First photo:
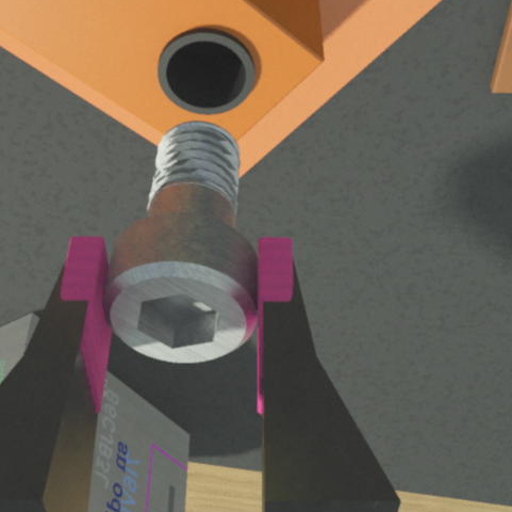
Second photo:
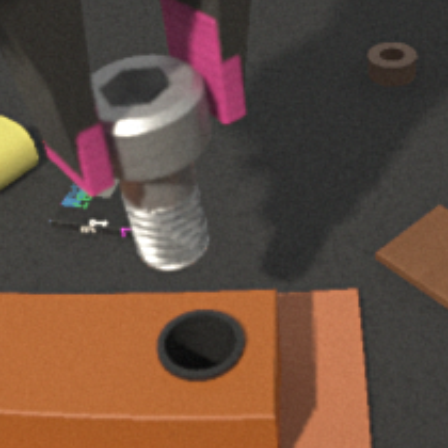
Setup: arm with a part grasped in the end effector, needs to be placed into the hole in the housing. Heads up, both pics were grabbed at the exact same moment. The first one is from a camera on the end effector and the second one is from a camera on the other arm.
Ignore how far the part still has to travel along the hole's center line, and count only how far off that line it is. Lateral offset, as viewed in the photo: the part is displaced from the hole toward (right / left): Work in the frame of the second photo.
Left

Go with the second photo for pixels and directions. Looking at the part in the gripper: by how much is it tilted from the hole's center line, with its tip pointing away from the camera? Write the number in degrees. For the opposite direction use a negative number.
1

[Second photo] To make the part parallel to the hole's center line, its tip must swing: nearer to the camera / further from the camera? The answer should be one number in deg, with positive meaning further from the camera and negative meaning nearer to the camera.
-1

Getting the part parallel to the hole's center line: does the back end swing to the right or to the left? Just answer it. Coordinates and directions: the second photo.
Right

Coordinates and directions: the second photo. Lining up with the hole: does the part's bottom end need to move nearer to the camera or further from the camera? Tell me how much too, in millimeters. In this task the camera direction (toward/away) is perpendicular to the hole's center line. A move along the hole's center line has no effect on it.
Nearer, 3.4 mm

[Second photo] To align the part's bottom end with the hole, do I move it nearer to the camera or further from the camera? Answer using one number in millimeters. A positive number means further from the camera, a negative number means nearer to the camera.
-3.4
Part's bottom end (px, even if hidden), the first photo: (199, 151)
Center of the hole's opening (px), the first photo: (206, 75)
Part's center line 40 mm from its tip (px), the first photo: (179, 313)
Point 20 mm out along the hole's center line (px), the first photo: (202, 134)
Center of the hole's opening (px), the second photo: (200, 341)
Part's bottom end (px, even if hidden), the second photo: (174, 245)
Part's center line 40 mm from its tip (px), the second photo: (137, 94)
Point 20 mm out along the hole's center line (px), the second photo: (189, 285)
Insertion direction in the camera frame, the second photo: [0.14, 0.84, 0.53]
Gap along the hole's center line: 29.9 mm
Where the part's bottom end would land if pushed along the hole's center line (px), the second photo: (191, 332)
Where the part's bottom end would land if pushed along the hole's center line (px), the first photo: (206, 61)
